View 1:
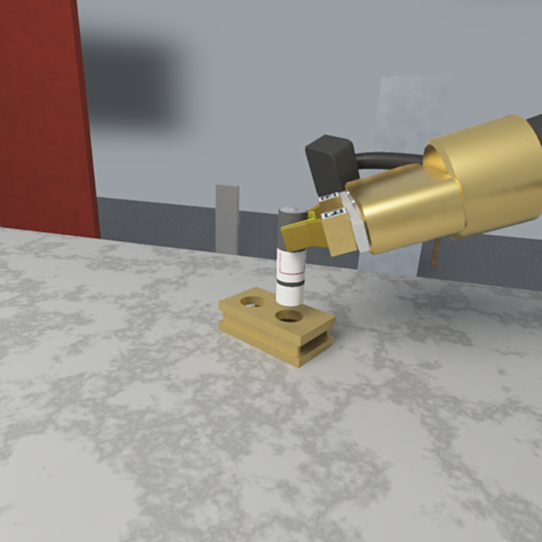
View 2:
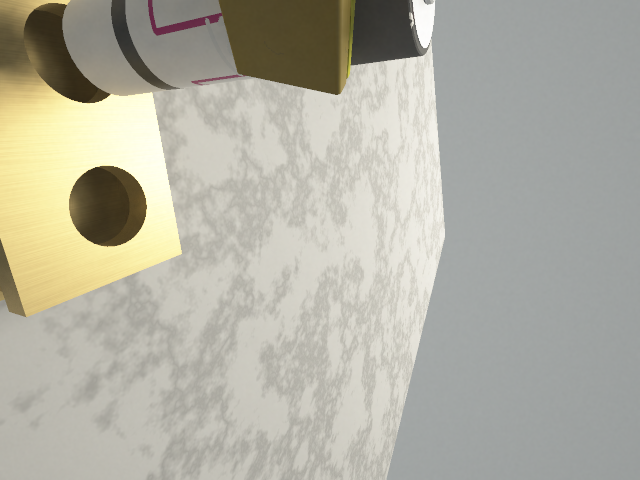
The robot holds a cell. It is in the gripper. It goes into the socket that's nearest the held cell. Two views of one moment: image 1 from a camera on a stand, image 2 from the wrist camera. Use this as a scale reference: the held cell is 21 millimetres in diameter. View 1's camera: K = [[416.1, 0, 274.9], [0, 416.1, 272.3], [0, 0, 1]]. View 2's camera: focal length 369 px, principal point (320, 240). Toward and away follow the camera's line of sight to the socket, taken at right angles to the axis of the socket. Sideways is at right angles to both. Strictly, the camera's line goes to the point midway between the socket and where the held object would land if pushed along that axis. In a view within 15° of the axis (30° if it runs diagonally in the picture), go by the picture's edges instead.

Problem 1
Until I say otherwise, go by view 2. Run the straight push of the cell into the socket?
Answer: Yes. It's lined up and straight, so slide it straight in.
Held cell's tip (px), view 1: (290, 300)
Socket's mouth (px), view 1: (289, 315)
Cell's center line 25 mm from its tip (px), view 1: (291, 269)
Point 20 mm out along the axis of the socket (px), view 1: (290, 292)
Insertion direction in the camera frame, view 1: [-0.05, 0.94, 0.35]
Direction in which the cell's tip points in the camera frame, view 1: [-0.02, 0.93, 0.36]
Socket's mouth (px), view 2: (76, 55)
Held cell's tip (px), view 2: (110, 46)
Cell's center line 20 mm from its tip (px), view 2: (174, 32)
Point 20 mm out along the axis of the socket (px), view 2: (130, 41)
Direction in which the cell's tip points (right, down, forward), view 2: [-0.90, -0.08, 0.43]
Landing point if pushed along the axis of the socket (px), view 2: (76, 55)
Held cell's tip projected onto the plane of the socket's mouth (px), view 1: (289, 315)
